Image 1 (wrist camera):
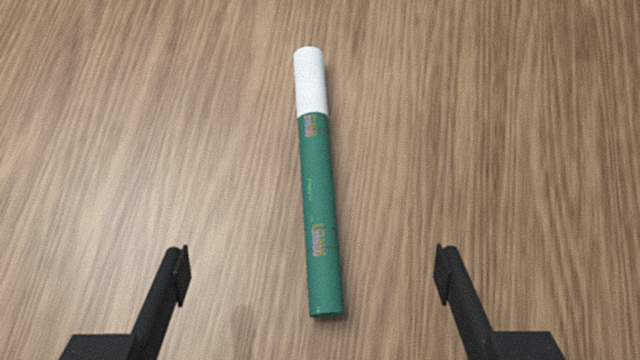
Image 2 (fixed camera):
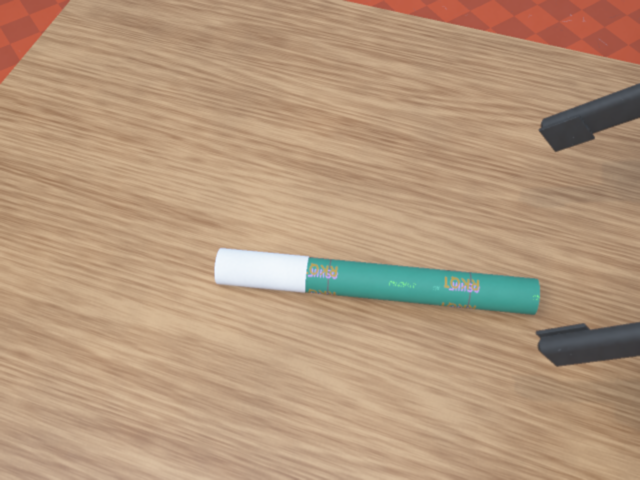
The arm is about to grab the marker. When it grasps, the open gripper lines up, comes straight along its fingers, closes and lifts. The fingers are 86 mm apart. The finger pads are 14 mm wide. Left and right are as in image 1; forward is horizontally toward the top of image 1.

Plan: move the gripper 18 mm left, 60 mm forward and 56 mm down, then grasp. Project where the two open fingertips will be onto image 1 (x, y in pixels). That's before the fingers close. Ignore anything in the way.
(190, 169) and (364, 169)

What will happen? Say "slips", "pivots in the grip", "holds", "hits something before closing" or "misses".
holds

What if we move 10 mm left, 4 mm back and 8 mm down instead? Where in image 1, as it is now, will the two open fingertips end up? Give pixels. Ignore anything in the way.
(165, 276) and (401, 275)

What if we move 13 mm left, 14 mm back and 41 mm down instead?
(176, 317) and (385, 316)

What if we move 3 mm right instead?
(199, 262) and (444, 261)

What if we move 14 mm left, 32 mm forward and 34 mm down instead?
(181, 208) and (378, 207)
